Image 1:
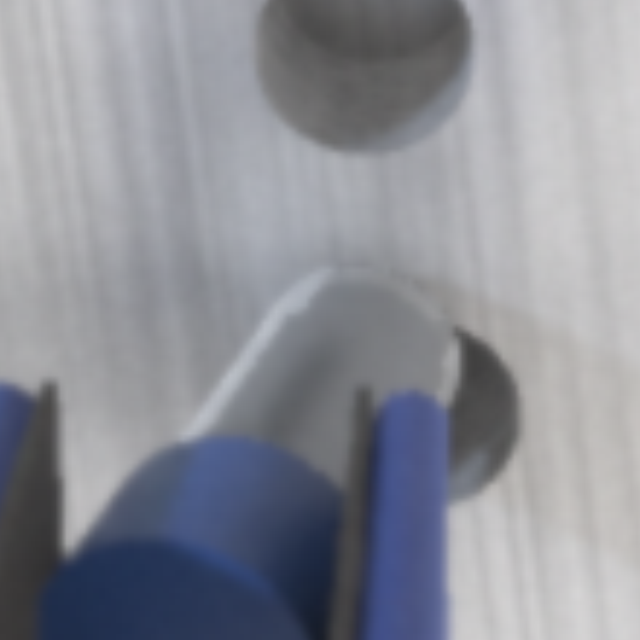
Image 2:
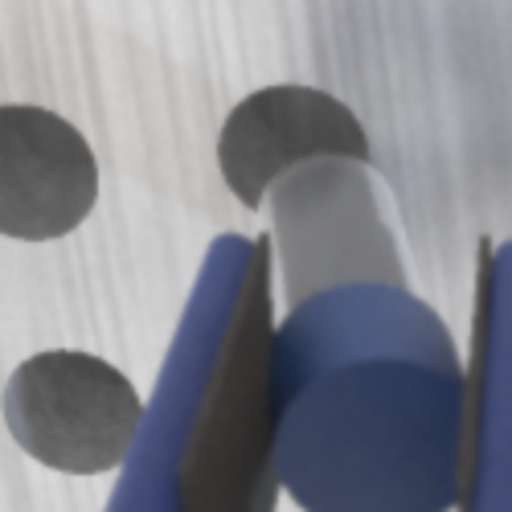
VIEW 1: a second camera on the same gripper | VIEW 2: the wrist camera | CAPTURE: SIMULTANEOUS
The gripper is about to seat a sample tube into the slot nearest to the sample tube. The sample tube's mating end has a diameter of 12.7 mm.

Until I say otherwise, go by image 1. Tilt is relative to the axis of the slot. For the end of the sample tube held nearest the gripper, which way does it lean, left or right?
left
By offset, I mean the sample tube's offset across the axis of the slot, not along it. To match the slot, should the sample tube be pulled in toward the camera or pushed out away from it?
Pushed out
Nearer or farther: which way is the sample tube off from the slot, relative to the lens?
Nearer
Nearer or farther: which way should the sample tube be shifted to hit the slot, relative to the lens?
Farther
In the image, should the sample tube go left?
No
